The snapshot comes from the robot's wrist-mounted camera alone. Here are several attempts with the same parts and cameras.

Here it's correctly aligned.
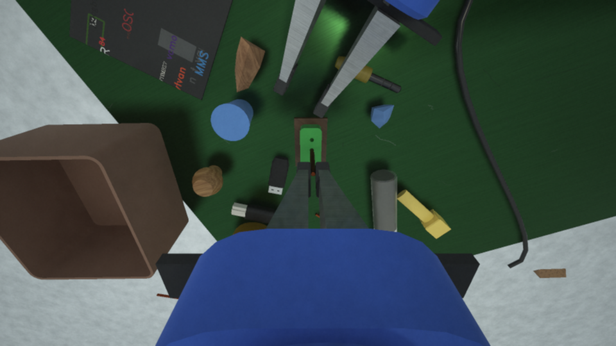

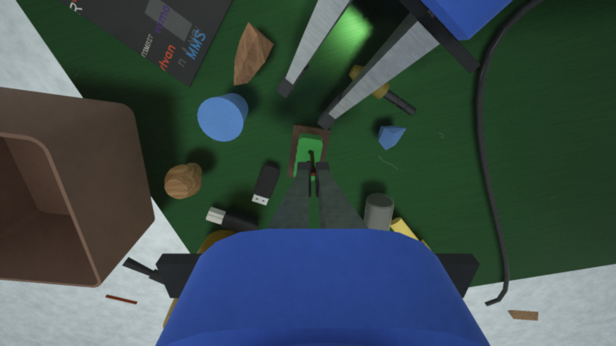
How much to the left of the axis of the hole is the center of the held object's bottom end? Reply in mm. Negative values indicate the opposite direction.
-1.3
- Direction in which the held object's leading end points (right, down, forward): [-0.01, -0.48, 0.88]

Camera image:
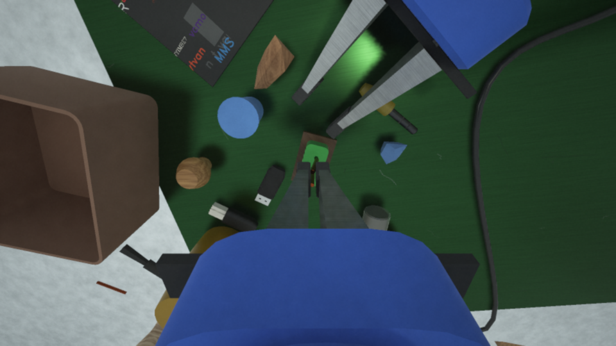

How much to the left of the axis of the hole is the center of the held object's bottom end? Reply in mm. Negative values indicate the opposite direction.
-0.7
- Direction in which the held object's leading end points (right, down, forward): [0.12, -0.29, 0.95]
